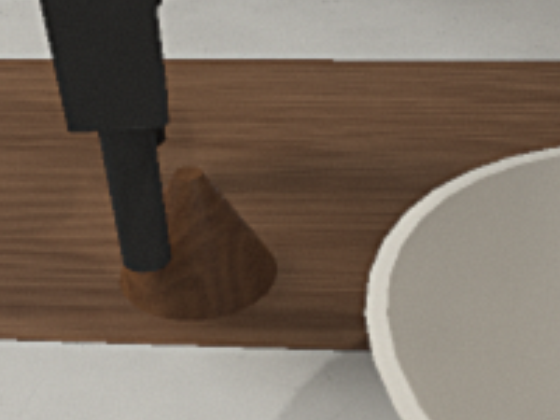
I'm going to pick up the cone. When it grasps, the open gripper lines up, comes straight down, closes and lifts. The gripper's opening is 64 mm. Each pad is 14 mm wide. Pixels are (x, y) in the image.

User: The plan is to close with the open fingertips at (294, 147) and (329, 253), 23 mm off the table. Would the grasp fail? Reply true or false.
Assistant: true
